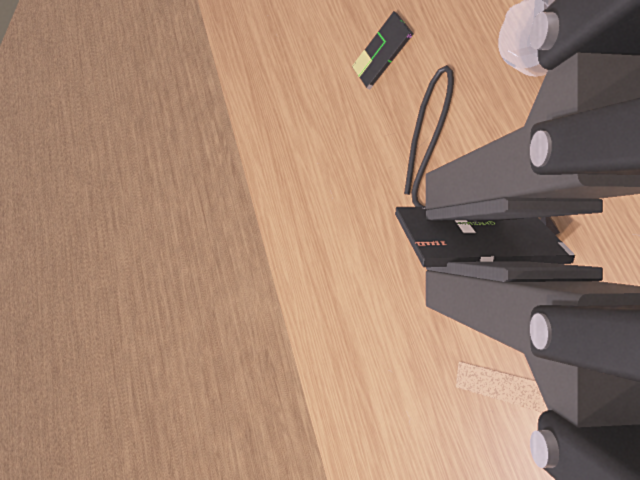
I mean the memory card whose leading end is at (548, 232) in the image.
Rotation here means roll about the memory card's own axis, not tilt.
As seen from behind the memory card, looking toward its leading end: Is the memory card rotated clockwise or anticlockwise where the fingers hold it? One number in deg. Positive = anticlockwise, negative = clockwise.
-28
